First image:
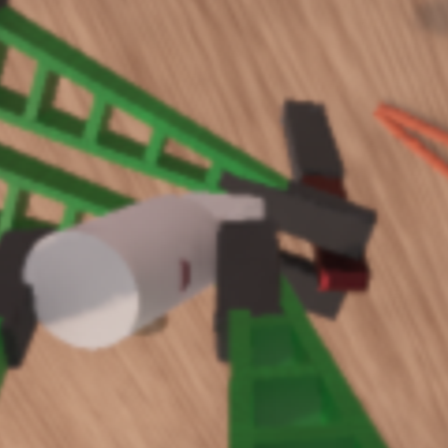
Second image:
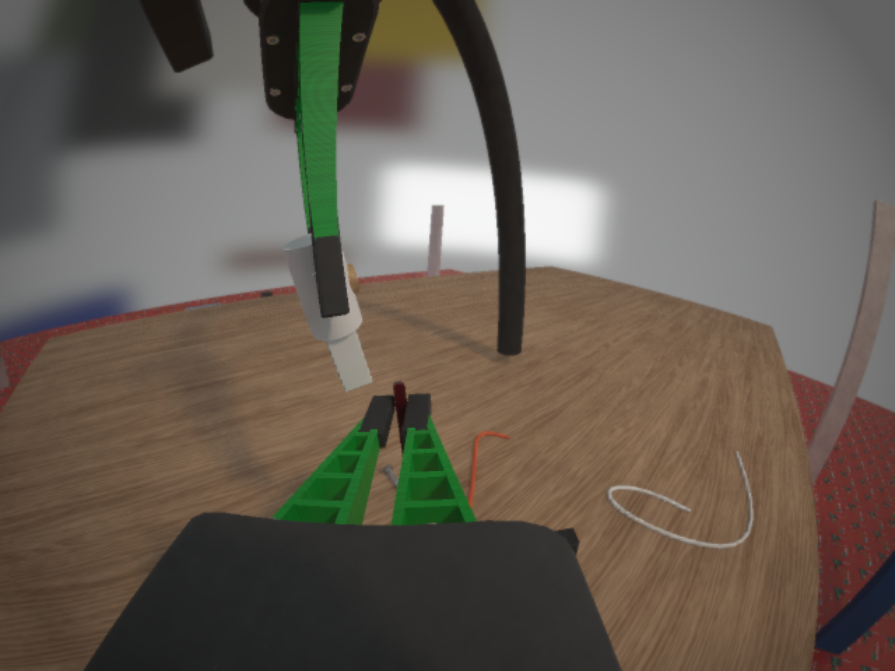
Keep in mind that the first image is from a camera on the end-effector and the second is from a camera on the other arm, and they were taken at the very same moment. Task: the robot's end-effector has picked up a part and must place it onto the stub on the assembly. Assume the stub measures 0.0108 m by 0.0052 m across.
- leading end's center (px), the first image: (226, 220)
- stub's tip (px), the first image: (346, 285)
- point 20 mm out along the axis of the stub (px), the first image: (358, 334)
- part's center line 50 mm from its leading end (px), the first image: (91, 284)
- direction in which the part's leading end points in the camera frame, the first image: [0.38, -0.05, 0.92]
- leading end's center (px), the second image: (354, 376)
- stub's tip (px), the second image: (398, 382)
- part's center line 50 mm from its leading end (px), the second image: (312, 249)
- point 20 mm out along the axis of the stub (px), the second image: (393, 338)
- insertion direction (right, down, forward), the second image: [0.10, 0.99, 0.02]
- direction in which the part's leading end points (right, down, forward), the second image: [0.16, 0.86, 0.49]
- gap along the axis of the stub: 8 mm
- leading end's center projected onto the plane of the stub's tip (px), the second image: (357, 398)
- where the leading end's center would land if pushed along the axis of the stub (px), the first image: (225, 202)
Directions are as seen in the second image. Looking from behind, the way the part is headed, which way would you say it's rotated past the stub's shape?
Counterclockwise.
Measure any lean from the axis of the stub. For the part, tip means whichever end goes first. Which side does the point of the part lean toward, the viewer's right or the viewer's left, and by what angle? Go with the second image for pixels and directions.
The viewer's right, 10°
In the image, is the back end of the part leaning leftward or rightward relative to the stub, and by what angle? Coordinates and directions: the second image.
Leftward, 10°
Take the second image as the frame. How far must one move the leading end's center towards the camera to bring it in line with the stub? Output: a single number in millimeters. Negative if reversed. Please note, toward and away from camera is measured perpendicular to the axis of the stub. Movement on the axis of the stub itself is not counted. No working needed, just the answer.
-28
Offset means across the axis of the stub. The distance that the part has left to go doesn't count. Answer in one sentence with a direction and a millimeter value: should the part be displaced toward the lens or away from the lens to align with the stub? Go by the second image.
It should be displaced 28 mm away from the lens.
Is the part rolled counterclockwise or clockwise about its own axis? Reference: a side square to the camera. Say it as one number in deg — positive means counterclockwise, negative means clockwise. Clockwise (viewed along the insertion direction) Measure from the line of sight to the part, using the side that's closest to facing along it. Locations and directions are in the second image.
1
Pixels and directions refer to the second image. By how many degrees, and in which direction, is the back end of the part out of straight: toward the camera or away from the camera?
27°, toward the camera
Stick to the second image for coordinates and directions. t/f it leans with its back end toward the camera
true
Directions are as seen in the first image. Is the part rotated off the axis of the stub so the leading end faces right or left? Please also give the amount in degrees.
right, 23°
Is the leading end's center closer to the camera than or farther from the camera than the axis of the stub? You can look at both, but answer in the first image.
closer
